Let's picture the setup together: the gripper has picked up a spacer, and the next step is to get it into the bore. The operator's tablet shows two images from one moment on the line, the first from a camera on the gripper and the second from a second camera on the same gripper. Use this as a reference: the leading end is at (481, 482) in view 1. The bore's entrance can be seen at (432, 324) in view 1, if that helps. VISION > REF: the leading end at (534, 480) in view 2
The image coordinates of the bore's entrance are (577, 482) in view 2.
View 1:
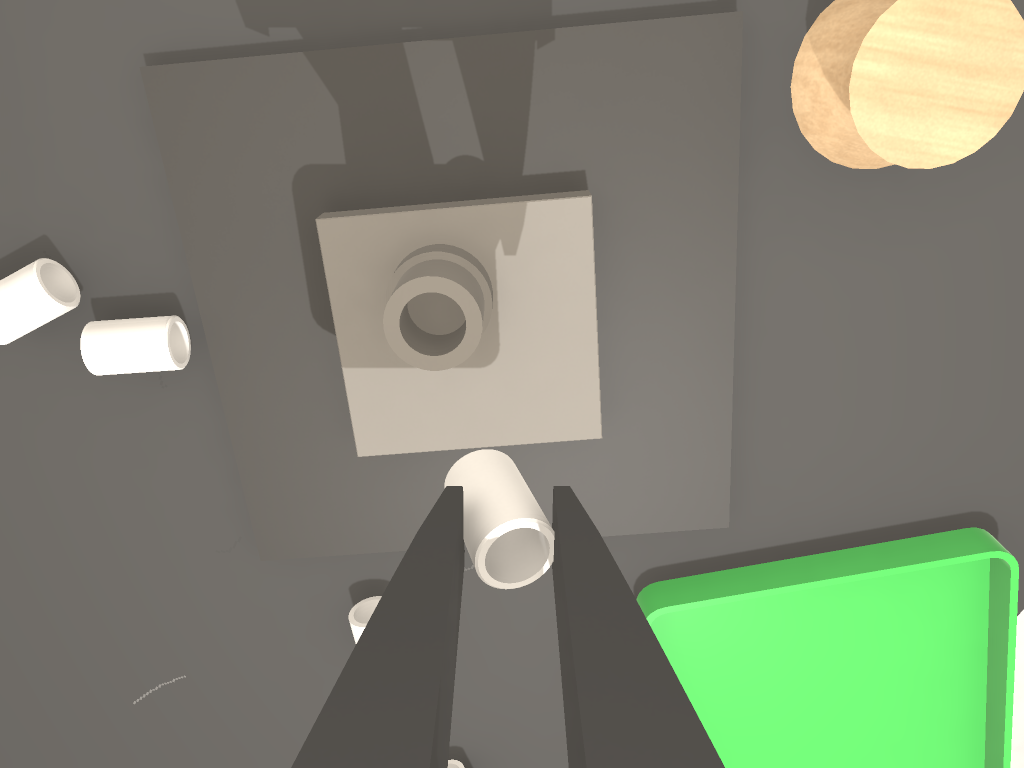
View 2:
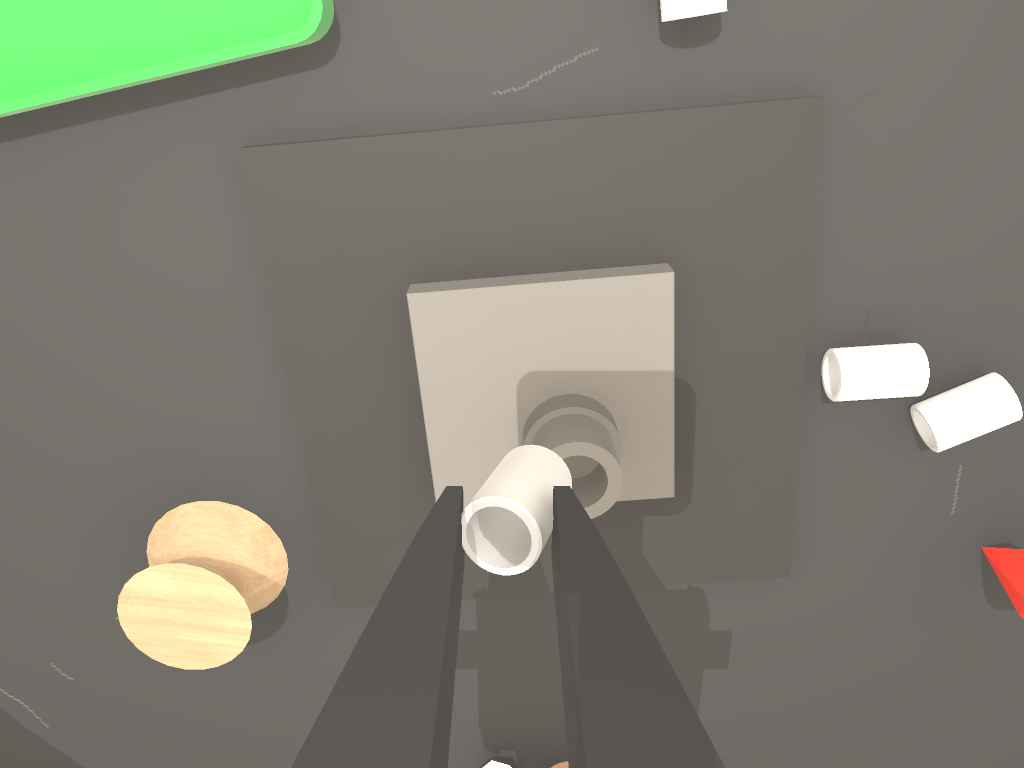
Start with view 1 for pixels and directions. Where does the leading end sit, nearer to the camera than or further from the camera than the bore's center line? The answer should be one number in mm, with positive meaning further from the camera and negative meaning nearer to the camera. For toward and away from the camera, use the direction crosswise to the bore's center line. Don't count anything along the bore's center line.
19.5

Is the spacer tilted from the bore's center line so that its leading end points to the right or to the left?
Left

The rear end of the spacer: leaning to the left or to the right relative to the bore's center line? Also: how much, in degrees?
18 deg right

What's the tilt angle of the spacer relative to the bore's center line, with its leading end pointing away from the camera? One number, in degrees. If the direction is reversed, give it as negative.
-1

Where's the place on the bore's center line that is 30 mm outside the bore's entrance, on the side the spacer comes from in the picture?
(419, 370)

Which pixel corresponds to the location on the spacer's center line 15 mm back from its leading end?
(502, 525)

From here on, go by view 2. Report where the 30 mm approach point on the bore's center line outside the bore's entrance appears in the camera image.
(588, 551)

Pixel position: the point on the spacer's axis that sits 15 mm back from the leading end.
(513, 513)

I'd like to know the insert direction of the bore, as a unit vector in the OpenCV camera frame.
[0.00, -0.39, 0.92]

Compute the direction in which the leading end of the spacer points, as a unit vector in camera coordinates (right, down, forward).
[0.30, -0.30, 0.91]

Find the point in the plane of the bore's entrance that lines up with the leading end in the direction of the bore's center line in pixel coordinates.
(530, 405)

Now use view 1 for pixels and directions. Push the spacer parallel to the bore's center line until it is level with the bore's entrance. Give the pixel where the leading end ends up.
(486, 408)

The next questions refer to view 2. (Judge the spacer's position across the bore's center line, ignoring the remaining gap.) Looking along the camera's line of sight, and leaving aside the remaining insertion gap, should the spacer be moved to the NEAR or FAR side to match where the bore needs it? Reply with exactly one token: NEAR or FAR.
FAR

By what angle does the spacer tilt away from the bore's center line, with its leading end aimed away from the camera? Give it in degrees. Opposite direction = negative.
7

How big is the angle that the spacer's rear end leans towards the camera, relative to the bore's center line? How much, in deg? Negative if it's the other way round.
7

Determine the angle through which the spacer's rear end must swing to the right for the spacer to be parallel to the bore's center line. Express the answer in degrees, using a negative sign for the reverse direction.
16

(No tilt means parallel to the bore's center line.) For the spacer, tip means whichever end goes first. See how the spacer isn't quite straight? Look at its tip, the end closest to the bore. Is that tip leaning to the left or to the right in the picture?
Right
